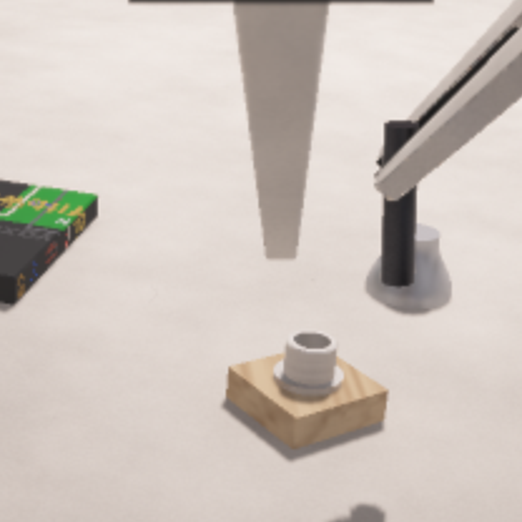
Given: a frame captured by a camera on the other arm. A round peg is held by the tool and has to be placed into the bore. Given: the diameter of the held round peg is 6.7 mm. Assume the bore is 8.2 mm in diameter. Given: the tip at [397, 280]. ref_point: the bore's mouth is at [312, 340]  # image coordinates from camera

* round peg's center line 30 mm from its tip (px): [401, 133]
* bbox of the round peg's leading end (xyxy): [380, 274, 414, 286]
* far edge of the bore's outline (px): [313, 332]
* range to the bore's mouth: 24.9 cm
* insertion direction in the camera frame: [-0.09, 0.96, 0.27]
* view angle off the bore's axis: 64°
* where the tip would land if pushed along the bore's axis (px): [384, 375]
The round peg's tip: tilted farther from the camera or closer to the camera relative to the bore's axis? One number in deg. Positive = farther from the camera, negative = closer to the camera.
-2
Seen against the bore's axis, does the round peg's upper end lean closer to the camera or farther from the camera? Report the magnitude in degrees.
farther, 2°
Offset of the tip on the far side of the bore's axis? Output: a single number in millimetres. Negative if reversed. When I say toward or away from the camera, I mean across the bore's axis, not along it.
-12.1
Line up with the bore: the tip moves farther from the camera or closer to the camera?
farther
